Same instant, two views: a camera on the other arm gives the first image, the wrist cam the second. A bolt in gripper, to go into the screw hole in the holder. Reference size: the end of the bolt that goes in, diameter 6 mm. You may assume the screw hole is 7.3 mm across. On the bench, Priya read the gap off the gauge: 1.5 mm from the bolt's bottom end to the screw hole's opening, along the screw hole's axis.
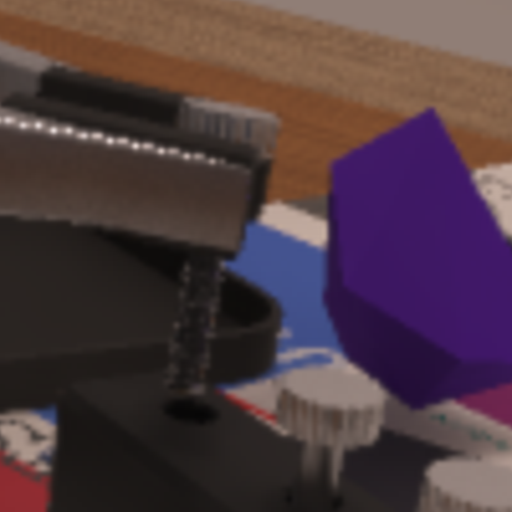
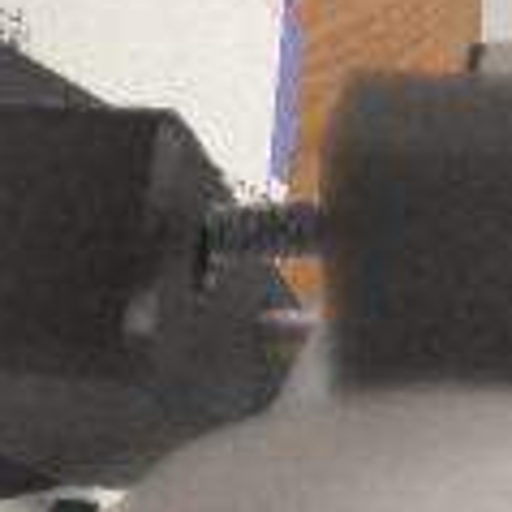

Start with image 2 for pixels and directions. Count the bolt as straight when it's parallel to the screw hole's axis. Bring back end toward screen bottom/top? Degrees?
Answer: Toward screen bottom, 7°
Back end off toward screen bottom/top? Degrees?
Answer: Toward screen top, 7°
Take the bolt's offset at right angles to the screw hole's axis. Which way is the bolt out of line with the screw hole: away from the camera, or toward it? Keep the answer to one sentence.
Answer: It is out of line toward the camera.
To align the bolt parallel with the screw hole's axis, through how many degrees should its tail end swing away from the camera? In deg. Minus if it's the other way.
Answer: 3
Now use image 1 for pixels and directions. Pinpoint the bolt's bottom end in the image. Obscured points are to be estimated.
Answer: x=183, y=390
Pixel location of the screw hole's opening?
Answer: x=191, y=411
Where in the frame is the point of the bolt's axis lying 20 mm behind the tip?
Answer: x=205, y=260
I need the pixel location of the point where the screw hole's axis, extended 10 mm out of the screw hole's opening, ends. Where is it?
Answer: x=200, y=349
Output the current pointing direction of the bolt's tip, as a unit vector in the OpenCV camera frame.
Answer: [-0.18, 0.92, 0.35]
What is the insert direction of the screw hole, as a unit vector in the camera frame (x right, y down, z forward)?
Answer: [-0.16, 0.87, 0.47]
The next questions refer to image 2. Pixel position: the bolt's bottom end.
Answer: x=214, y=234
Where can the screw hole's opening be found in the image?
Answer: x=207, y=258
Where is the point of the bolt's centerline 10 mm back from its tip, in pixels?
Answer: x=315, y=227
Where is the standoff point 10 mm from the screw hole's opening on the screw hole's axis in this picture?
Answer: x=306, y=264
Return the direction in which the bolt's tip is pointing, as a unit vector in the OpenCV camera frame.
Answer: [-0.98, 0.07, 0.16]
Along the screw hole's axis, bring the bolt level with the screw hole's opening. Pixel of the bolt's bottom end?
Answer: x=199, y=233
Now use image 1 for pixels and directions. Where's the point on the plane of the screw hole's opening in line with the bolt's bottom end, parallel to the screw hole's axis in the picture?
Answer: x=182, y=399
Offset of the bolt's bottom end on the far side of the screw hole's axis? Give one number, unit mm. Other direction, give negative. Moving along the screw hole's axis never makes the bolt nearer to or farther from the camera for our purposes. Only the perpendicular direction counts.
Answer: 4.1
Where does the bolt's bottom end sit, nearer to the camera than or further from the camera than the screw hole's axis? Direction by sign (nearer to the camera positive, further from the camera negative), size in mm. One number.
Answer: -4.1
